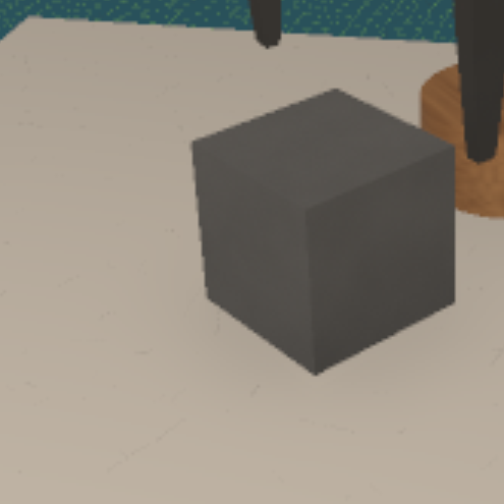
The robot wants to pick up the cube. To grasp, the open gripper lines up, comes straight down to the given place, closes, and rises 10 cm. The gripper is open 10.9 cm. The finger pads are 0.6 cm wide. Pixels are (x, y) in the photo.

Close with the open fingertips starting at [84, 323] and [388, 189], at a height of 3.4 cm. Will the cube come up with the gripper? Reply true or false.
false
